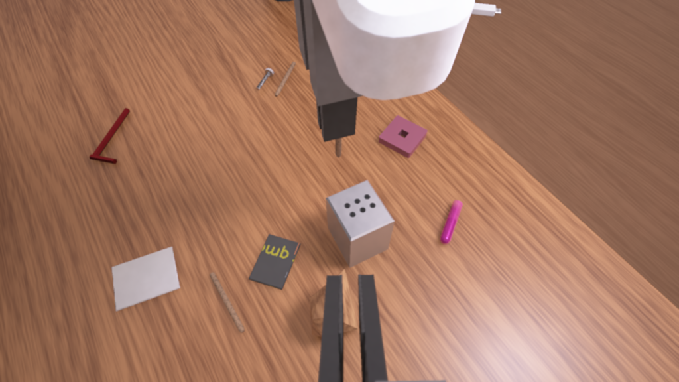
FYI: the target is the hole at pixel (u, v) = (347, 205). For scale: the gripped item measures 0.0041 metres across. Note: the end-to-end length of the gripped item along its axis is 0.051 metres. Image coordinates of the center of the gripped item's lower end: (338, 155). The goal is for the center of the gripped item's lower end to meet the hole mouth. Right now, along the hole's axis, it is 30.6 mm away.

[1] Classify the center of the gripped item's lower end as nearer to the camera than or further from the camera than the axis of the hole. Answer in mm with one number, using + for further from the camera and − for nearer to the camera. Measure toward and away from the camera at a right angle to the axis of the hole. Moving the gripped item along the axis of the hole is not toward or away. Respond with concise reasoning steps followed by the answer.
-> Bottom at (338, 155), hole at (347, 205)
Gap along the axis ≈ 30.6 mm
Pushed straight in, it lands at (338, 181)
Its miss has a component of 24.0 px further from the camera
Scale that way ≈ 1.2 px/mm
Offset = 24.0 / 1.2 = 20.0 mm
Answer: 20.0
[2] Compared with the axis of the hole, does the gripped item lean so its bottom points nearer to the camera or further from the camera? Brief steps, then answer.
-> If it were straight, the gripped item would be seen about 37° from end-on
It's seen about 31° from end-on
Its rear end leans 37 - 31 = 6° nearer to the camera, so its bottom points further from the camera
Answer: further
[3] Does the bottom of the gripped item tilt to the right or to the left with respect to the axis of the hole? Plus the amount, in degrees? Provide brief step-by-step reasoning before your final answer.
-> Bottom at (338, 155)
10 mm back along its center line: (338, 147)
If it were straight, that would be at (338, 146)
The difference has a component of 0.2 px to the right
At about 1.58 px/mm, that's 0.2 / 1.58 = 0.1 mm
Its rear end leans asin(0.1 / 10) = 1° that way, so its bottom points to the left
Answer: left, 1 degree
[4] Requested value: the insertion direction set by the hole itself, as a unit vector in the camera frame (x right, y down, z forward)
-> [0.01, 0.54, 0.84]
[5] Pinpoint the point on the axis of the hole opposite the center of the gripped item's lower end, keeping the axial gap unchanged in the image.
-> (347, 181)
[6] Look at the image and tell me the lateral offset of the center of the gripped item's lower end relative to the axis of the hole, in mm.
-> 20.8 mm
